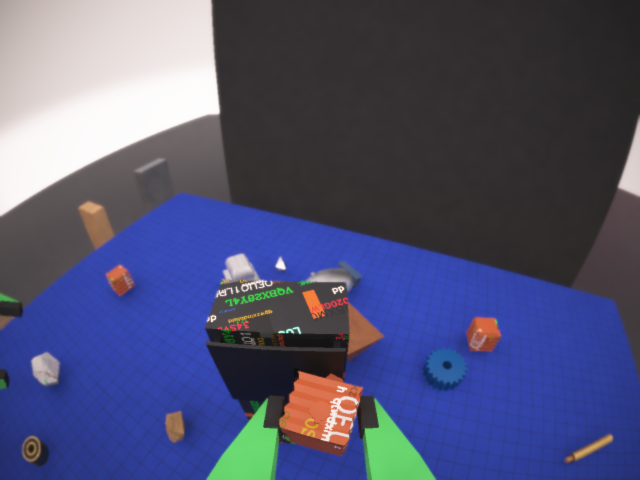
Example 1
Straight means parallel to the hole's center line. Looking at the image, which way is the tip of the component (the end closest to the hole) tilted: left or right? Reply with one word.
right
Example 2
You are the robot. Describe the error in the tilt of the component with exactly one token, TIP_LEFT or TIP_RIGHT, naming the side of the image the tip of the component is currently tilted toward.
TIP_RIGHT
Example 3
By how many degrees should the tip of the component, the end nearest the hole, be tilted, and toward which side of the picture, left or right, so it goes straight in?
16° to the left
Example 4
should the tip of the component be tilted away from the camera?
yes
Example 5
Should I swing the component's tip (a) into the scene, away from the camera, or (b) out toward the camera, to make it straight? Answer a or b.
a
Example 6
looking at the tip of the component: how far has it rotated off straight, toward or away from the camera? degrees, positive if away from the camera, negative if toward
-5°
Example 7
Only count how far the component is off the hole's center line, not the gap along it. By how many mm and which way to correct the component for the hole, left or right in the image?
15.6 mm left
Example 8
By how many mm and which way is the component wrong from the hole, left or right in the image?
15.6 mm right
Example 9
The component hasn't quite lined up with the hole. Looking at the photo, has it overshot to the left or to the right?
It has overshot to the right.
